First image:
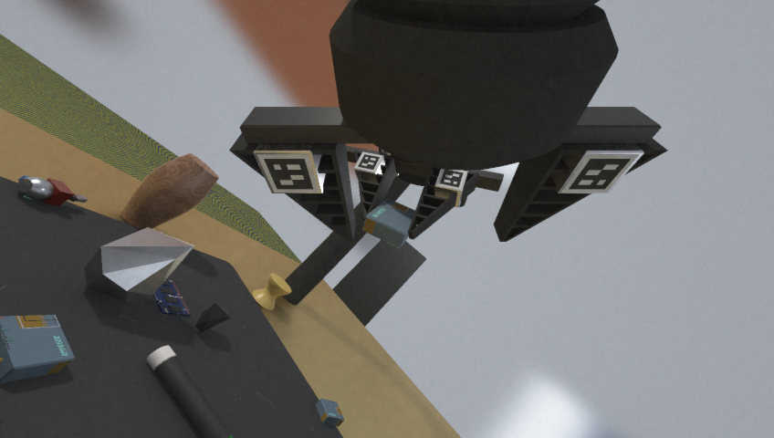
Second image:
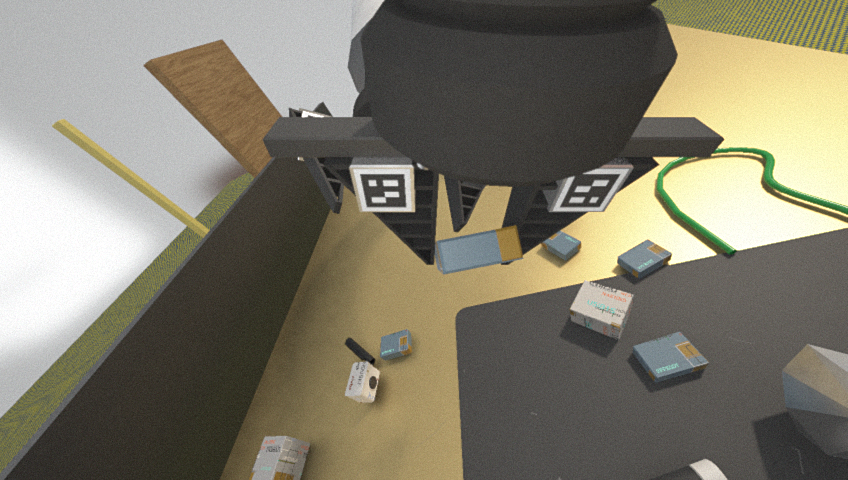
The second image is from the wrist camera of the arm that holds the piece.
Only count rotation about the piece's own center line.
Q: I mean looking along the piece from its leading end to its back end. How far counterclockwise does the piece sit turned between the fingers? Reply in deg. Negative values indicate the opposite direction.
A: -11
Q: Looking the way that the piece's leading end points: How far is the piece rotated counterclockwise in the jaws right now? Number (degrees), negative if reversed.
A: 11
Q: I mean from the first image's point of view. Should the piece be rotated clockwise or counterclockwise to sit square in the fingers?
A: counterclockwise
